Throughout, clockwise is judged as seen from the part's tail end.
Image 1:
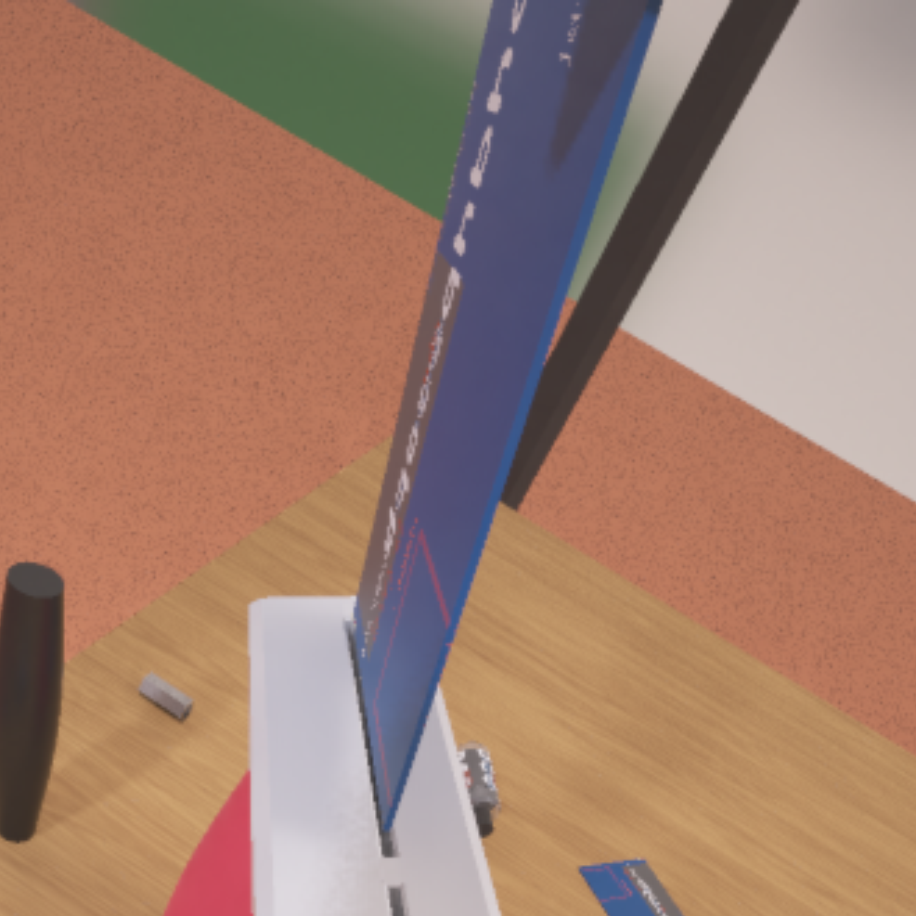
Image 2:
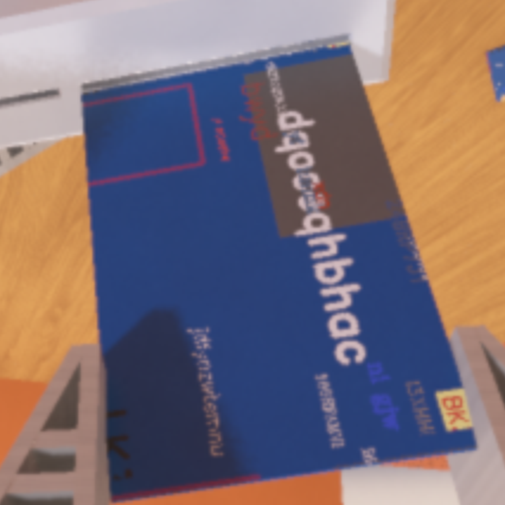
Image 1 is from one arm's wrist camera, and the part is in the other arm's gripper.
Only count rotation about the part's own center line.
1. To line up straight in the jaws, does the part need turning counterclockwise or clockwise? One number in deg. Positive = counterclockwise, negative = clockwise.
-6
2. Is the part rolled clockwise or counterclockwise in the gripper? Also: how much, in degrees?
counterclockwise, 6 deg
